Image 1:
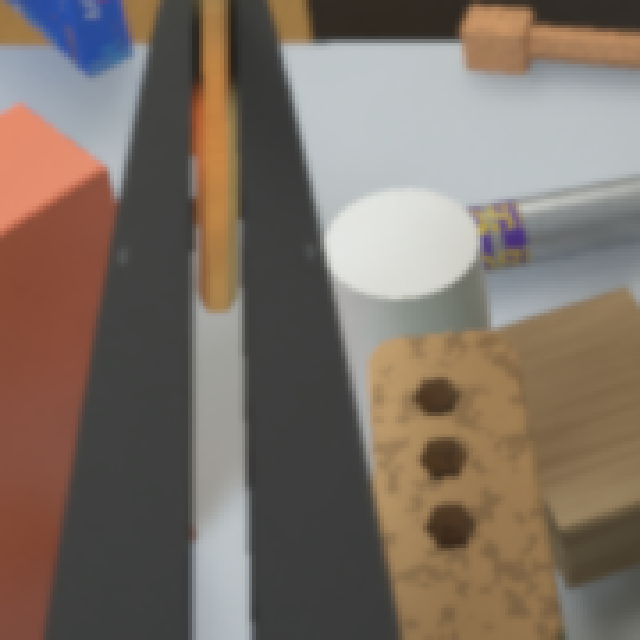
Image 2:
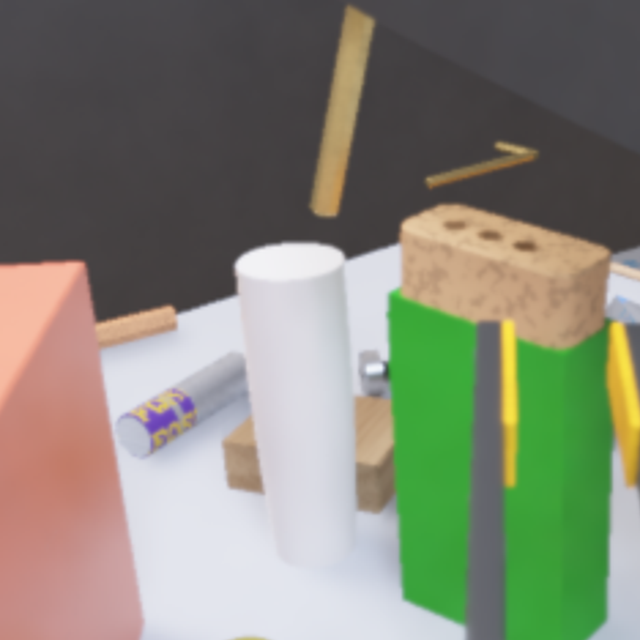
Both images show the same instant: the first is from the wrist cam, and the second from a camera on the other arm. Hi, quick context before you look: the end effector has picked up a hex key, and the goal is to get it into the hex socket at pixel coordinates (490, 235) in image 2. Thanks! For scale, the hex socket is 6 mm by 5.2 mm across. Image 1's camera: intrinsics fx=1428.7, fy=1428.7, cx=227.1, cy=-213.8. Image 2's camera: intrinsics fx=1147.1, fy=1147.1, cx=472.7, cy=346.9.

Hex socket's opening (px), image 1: [443, 458]
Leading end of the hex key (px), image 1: [217, 299]
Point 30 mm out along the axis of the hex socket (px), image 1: [417, 280]
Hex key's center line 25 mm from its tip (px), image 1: [216, 172]
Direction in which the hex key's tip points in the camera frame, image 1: [0.00, 0.82, 0.57]
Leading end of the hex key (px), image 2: [323, 212]
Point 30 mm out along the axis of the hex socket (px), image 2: [499, 87]
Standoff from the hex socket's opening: 7.0 mm
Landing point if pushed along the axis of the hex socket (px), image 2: [323, 246]
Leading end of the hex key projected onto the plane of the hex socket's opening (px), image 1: [226, 336]
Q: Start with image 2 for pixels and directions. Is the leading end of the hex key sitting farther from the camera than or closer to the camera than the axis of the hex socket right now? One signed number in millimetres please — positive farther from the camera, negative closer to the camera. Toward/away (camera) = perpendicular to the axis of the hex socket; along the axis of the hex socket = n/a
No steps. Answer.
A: -8.5
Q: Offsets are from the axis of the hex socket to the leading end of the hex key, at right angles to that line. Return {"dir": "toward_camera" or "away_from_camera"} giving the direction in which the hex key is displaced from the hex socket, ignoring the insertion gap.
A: {"dir": "toward_camera"}
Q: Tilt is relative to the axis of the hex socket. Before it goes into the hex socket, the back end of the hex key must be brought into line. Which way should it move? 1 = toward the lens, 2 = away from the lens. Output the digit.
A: 1
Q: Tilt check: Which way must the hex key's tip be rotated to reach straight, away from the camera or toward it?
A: The tip must be rotated 4° away from the camera.
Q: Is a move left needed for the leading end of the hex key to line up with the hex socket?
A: No
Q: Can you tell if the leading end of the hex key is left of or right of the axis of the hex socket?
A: Left
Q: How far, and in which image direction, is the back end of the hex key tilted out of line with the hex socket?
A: 11° to the right
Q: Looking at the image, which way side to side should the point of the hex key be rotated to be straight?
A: Right
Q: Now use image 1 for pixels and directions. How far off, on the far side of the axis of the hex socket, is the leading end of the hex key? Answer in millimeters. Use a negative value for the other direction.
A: 24.0
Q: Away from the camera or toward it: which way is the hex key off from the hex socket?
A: away
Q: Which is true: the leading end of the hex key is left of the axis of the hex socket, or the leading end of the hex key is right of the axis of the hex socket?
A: Left
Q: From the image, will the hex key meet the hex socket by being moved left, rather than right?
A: No
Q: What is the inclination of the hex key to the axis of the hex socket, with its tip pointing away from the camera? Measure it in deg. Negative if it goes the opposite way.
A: 7
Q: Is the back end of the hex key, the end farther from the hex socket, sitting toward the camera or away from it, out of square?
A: Toward the camera
